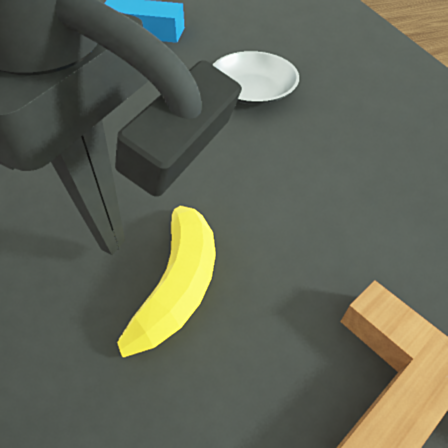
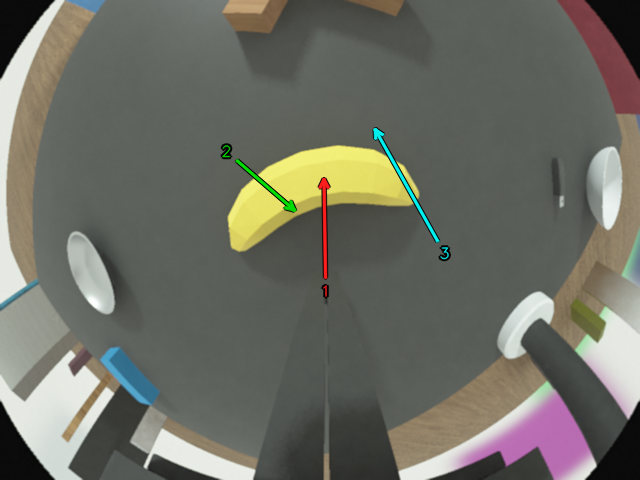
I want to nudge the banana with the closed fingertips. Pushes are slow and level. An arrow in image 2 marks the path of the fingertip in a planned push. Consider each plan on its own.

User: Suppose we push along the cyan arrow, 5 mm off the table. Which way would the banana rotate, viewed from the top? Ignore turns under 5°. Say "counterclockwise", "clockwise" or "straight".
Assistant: counterclockwise

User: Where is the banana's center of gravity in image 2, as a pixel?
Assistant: (312, 190)

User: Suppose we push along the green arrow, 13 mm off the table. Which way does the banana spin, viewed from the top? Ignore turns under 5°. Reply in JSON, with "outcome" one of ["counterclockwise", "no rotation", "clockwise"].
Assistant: {"outcome": "counterclockwise"}
